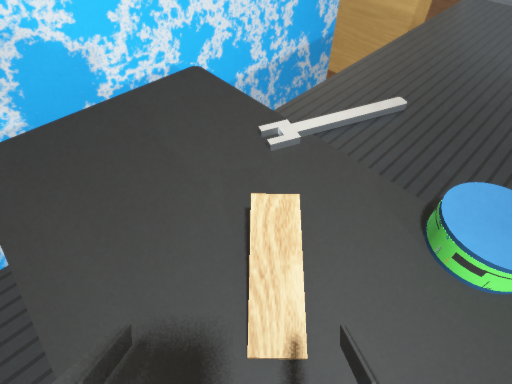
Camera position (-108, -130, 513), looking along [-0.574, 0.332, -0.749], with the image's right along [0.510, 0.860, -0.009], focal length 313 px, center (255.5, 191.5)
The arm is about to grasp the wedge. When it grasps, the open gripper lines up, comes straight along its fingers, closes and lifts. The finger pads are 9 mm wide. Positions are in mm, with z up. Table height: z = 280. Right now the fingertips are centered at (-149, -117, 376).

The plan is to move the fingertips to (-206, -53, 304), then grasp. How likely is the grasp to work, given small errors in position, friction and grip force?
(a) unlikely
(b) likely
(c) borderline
c
